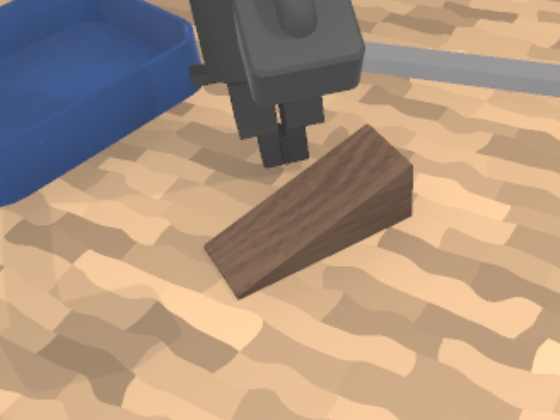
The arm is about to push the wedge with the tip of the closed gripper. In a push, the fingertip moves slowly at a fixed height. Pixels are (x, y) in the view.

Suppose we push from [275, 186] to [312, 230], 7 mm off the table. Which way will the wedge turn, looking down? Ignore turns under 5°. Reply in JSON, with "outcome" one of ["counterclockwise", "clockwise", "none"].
{"outcome": "counterclockwise"}
